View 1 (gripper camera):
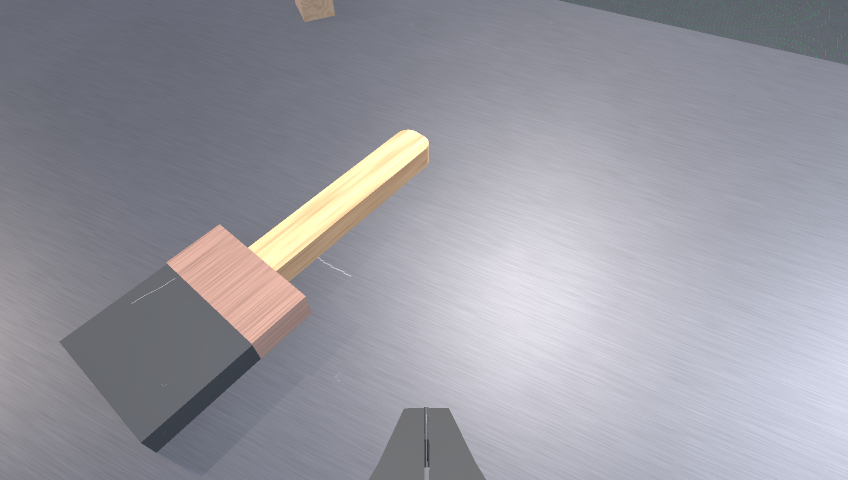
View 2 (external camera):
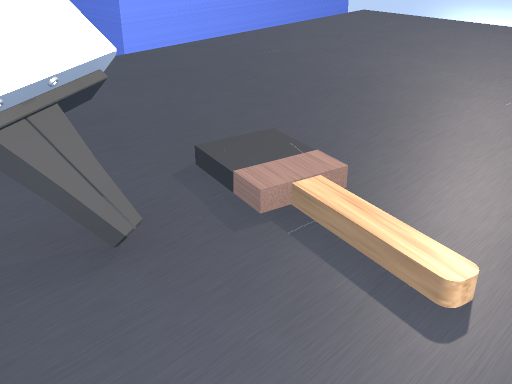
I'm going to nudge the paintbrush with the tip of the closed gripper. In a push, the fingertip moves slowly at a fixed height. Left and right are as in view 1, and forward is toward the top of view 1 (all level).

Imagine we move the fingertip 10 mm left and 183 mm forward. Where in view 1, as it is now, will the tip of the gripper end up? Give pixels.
[407, 87]

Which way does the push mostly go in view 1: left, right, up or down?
up

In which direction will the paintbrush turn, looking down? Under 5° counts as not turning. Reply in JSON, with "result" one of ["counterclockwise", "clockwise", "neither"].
{"result": "counterclockwise"}
